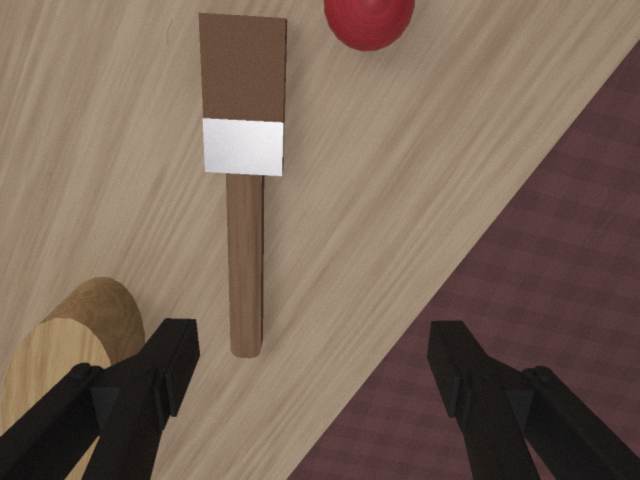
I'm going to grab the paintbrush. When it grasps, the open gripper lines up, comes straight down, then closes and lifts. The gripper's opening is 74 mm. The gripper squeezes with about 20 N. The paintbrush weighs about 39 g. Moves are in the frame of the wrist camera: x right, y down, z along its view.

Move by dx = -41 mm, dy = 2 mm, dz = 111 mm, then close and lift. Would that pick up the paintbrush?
Yes
